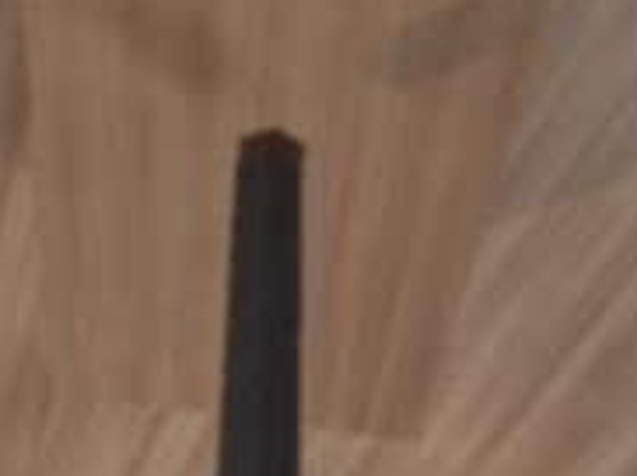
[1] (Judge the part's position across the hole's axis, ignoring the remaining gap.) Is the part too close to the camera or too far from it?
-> Too close
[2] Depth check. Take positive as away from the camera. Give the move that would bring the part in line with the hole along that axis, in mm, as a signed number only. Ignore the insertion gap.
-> +5.5
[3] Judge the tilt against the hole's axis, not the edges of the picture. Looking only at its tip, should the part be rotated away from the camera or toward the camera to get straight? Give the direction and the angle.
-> Away from the camera, 11°
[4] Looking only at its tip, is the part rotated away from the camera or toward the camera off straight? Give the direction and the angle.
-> Toward the camera, 11°
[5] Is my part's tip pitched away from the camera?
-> No.
